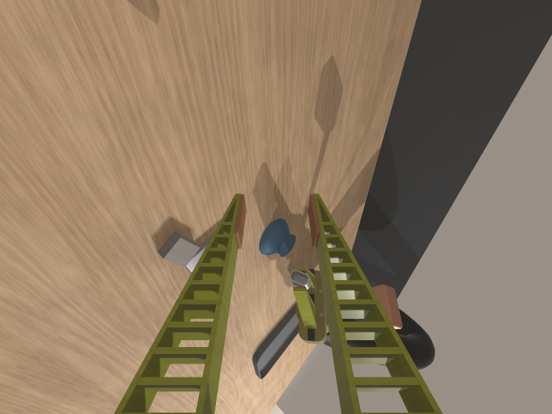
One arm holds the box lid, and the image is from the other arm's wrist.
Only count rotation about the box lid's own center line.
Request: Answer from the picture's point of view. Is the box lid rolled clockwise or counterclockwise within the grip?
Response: Clockwise

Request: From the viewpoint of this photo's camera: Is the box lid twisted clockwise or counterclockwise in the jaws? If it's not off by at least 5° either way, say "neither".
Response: Clockwise
